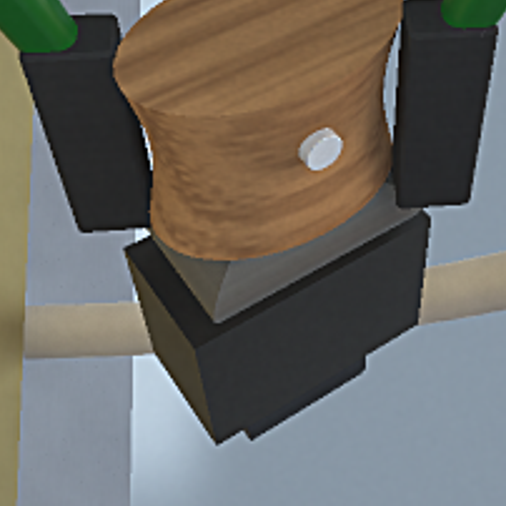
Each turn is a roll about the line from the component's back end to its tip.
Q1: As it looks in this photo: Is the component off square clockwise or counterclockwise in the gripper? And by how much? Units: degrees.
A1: counterclockwise, 29°

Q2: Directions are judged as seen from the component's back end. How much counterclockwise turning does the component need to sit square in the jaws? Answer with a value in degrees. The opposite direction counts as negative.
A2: -29
